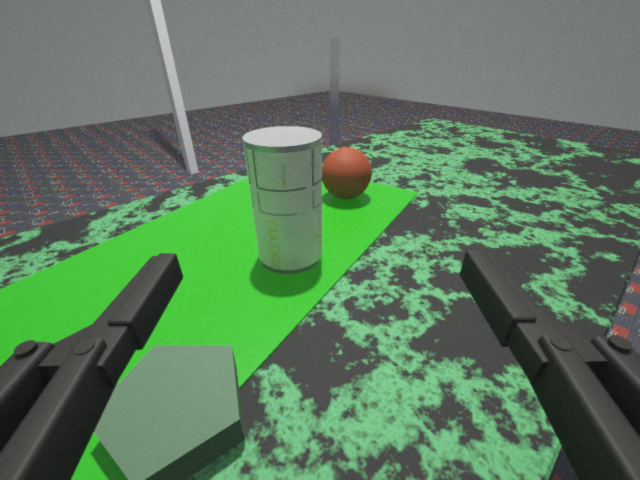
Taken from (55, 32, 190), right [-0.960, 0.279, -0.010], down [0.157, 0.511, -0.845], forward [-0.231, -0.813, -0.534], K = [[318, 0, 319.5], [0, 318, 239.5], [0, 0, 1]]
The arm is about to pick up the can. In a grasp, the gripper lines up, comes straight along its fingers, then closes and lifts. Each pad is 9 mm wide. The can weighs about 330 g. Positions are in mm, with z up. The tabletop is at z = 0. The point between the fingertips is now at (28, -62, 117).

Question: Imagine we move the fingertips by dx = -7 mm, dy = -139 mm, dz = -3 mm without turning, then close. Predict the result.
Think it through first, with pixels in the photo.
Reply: Open fingertips: (205, 160) and (349, 158)
Their height above the table: 114 mm
Way in: clear.
Between the pads: nothing. They close 6 mm short of it.
Answer: The fingers miss it, and close on air.
